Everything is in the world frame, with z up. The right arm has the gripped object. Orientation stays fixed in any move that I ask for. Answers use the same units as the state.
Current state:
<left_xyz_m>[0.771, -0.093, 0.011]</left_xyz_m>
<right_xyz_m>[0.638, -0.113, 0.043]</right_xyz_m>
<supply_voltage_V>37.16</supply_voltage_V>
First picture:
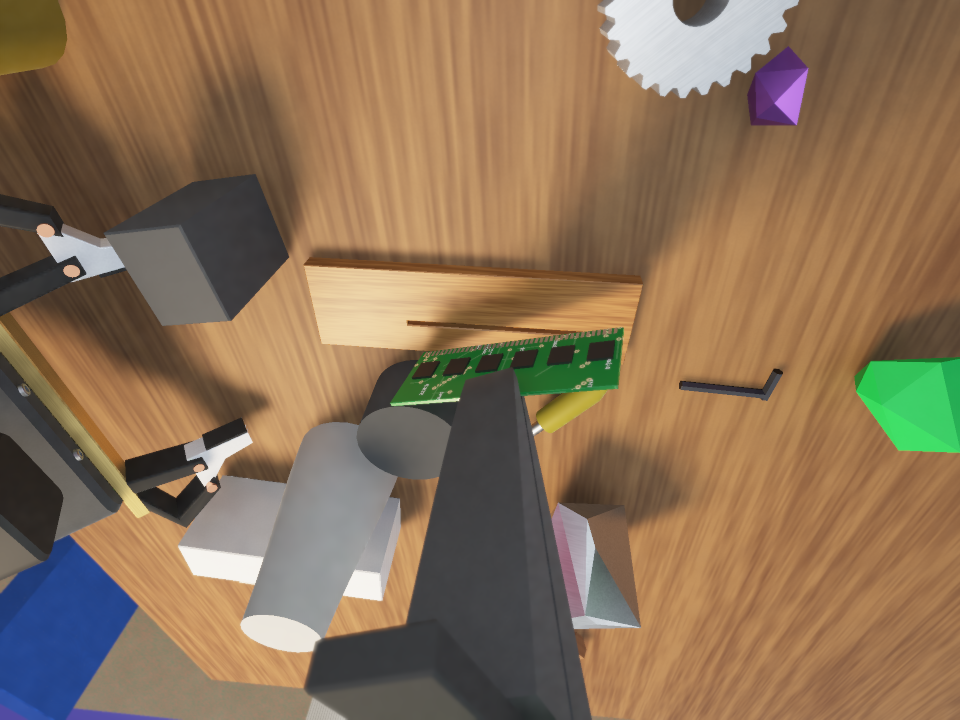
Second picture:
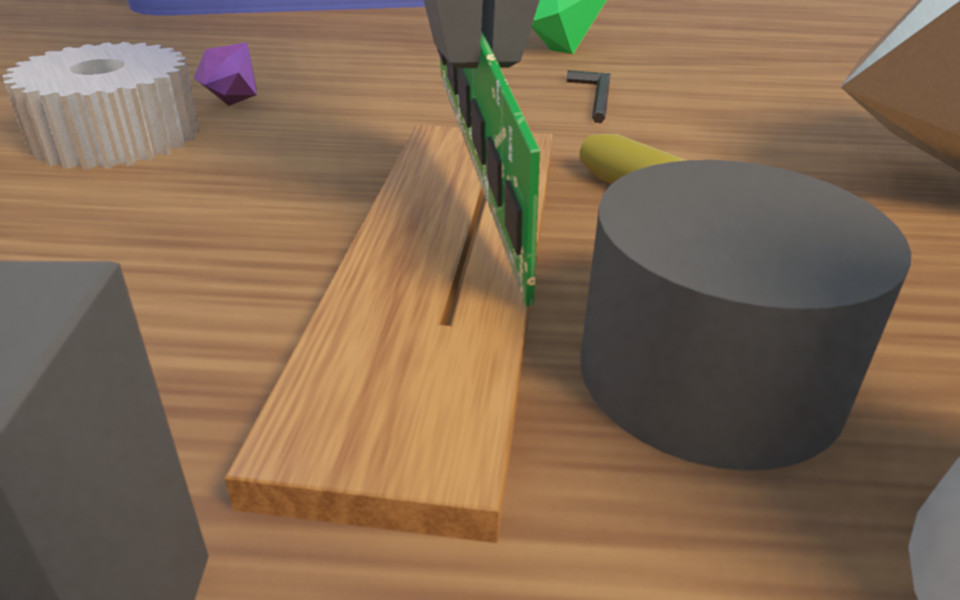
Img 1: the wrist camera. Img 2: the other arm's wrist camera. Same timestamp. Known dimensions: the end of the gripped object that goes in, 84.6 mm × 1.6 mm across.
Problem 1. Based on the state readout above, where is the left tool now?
[0.771, -0.093, 0.011]

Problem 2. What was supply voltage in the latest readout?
37.16 V

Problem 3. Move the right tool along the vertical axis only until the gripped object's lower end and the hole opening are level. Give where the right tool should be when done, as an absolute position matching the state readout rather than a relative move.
[0.638, -0.113, 0.034]
